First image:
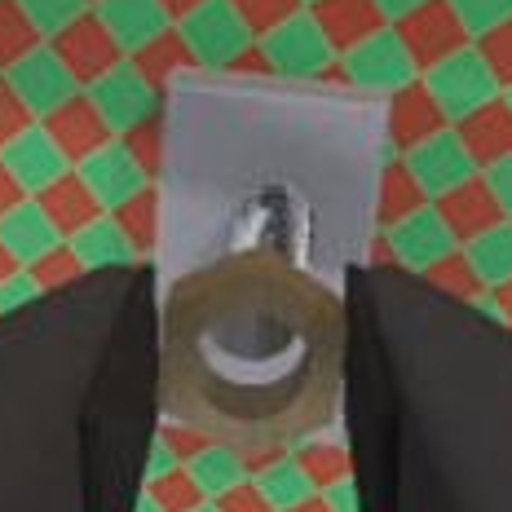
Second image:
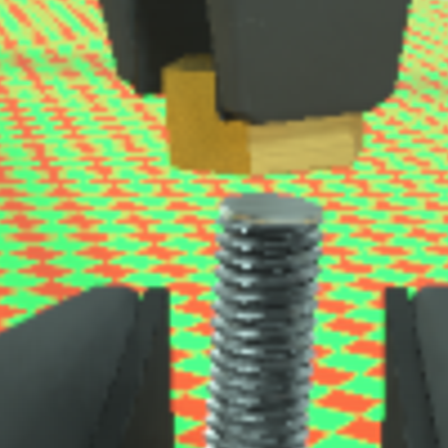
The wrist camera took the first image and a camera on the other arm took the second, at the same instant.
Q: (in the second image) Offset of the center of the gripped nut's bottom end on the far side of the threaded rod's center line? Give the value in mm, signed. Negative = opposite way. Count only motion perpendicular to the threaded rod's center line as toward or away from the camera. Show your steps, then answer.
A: The second image: leading end at (269, 158), threaded rod at (271, 205)
The first image: leading end at (252, 334), threaded rod at (251, 319)
Let g be the gap along the axis, d the offset away from the second image's camera, and s the offset to the right in the second image
s ≈ -0.5 mm
In the second image it looks 4.9 mm out along the axis: 0.97 g + 0.24 d = 4.9
In the first image it looks 0.6 mm across the axis (right is positive): 0.97 d - 0.23 s = 0.6
Solving: g = 4.9 mm, d = 0.5 mm
Answer: +0.5
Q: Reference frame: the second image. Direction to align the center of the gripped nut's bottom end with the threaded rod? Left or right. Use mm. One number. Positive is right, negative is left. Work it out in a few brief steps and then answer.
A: Leading end at (269, 158), threaded rod at (271, 205)
Gap along the axis ≈ 4.9 mm
Pushed straight on, it lands at (266, 203)
Its miss has a component of 4.7 px left
Scale that way ≈ 9.36 px/mm
Offset = 4.7 / 9.36 = 0.5 mm
Answer: +0.5
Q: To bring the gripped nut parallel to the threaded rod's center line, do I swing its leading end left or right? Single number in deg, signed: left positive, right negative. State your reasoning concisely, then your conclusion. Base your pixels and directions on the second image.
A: Leading end at (269, 158)
10 mm back along its center line: (265, 62)
If it were straight, that would be at (275, 63)
The difference has a component of 10.4 px left
At about 9.63 px/mm, that's 10.4 / 9.63 = 1.1 mm
Its tail end leans asin(1.1 / 10) = 6° that way, so its leading end points right
Answer: +6
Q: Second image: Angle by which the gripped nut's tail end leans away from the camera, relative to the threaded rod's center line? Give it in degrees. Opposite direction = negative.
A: +2
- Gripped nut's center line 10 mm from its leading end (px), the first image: (250, 366)
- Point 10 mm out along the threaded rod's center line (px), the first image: (242, 355)
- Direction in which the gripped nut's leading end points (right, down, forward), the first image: [0.00, -0.34, 0.94]
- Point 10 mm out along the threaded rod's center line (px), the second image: (277, 111)
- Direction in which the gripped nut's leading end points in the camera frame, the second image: [0.04, 0.95, 0.32]
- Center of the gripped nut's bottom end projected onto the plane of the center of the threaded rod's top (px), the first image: (256, 317)
